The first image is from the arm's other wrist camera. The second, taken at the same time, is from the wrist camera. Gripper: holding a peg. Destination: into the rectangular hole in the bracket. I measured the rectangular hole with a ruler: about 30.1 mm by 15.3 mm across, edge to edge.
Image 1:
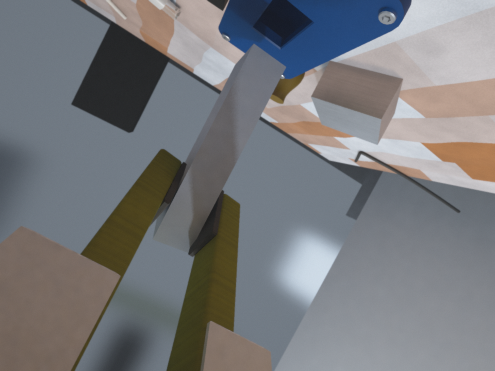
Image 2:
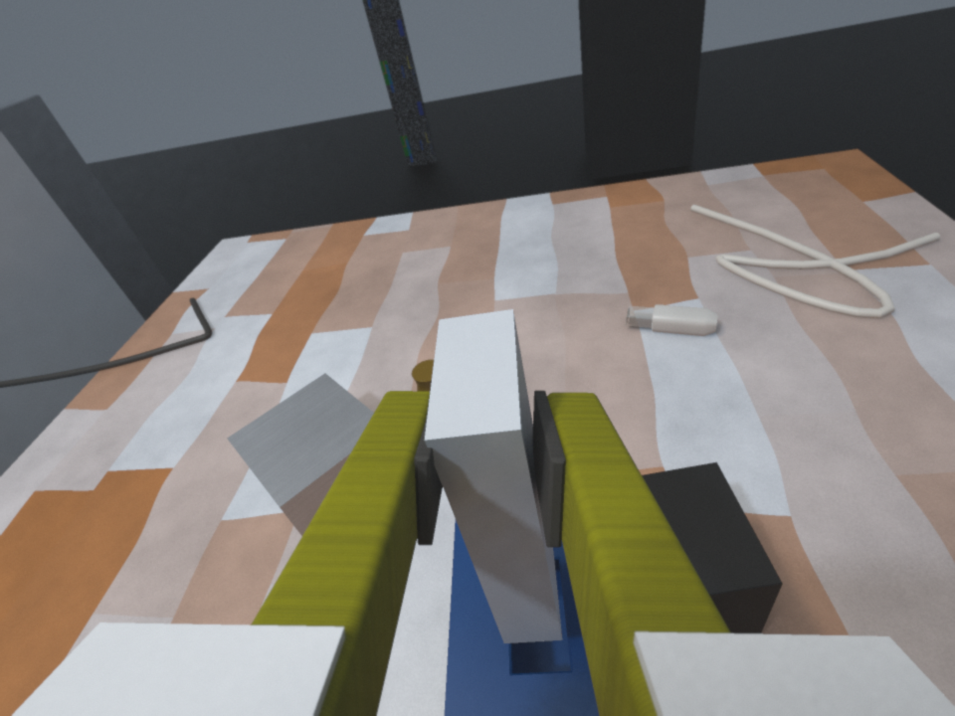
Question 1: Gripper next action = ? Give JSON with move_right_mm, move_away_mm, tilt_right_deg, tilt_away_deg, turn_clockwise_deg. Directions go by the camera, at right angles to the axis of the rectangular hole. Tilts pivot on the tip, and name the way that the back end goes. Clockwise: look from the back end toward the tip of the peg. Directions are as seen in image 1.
{"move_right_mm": 0.1, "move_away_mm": 0.0, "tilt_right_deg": 0, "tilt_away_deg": 0, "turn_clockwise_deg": 0}
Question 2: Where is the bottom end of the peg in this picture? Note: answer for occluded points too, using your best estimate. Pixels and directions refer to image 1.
[257, 65]
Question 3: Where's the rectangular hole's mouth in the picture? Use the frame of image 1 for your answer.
[278, 25]
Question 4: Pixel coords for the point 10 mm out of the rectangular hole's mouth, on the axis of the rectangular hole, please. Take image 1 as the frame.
[267, 48]
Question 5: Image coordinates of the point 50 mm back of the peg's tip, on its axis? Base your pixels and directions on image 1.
[200, 176]
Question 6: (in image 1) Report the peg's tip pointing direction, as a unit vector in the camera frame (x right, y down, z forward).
[0.46, -0.88, -0.03]
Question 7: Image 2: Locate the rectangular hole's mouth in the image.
[536, 611]
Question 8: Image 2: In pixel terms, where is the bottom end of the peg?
[529, 581]
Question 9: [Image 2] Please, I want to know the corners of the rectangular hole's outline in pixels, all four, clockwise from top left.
[508, 562], [558, 558], [570, 670], [511, 673]
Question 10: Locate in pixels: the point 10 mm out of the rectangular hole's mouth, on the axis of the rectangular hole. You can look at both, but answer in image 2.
[532, 595]
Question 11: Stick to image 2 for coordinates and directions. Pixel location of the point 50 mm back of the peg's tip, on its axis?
[499, 463]
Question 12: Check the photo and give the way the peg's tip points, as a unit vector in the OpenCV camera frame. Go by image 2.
[0.18, 0.74, 0.64]
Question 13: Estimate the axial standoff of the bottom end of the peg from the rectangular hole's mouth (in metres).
0.018 m
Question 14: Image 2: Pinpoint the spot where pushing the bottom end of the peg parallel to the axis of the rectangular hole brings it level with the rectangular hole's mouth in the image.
[537, 611]
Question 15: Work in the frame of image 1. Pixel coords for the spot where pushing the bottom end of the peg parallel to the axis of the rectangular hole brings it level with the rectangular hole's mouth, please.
[278, 25]
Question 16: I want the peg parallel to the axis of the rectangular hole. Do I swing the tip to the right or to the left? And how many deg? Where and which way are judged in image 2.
0°
